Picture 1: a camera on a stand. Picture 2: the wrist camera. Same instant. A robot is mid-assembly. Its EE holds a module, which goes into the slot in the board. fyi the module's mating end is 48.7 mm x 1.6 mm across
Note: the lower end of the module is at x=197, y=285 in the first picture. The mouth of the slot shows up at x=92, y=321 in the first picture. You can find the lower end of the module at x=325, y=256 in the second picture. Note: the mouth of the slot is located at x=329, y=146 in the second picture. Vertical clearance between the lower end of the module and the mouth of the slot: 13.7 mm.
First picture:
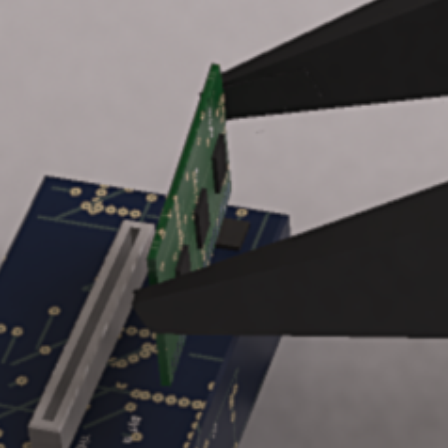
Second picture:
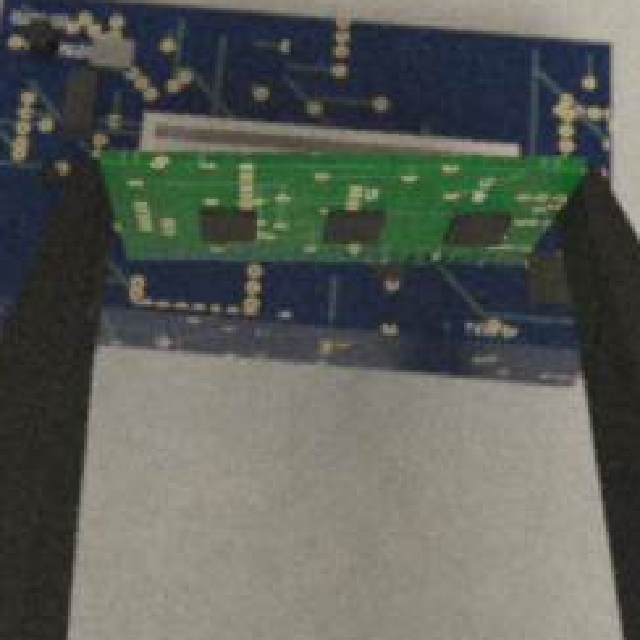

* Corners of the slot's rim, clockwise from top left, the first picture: x=130, y=226, x=141, y=228, x=53, y=421, x=41, y=419
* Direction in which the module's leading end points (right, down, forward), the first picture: [0.04, 0.74, 0.67]
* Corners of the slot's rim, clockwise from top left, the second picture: x=156, y=123, x=505, y=154, x=504, y=169, x=154, y=138
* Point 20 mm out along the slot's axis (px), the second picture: x=340, y=82
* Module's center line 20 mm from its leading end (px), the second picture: x=336, y=198
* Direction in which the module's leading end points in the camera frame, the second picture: [-0.02, 0.31, 0.95]
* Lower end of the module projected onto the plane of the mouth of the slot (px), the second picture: x=319, y=287
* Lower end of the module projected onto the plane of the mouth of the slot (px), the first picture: x=203, y=340
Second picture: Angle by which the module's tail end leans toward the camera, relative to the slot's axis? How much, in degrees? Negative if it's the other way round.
0
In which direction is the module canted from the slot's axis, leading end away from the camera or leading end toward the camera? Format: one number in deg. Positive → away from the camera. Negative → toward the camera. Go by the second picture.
0
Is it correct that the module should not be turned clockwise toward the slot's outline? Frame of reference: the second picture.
No
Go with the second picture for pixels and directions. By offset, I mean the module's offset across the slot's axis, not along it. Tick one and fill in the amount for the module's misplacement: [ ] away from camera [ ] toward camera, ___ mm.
Toward camera, 20.7 mm
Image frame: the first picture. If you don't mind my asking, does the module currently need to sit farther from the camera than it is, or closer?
farther
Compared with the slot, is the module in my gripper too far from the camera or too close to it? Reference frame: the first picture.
It's too close to the camera.
